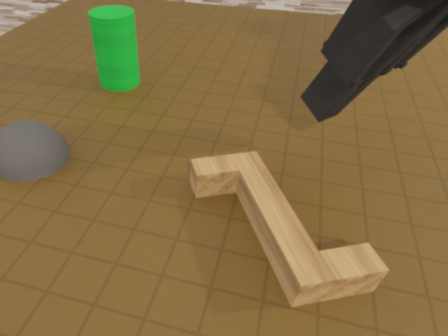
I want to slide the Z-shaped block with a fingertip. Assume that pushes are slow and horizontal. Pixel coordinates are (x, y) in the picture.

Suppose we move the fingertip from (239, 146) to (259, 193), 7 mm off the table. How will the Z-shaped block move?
It slides along with almost no turn.
